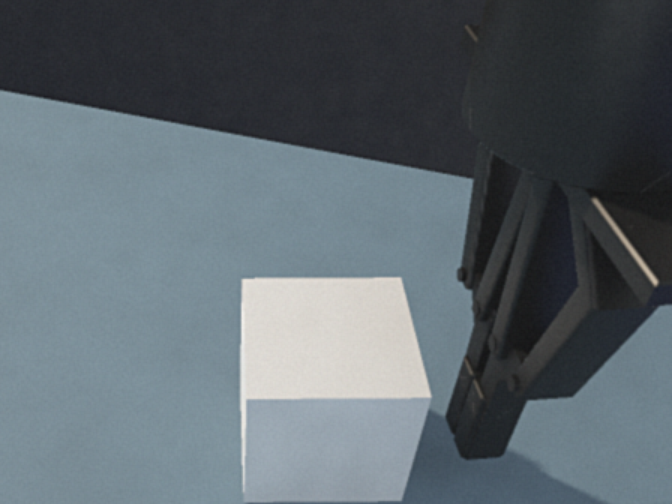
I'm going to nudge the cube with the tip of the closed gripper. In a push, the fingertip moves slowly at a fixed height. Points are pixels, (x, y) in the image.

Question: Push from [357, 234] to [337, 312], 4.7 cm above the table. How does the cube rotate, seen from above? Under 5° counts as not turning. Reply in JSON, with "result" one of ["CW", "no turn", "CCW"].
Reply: {"result": "no turn"}
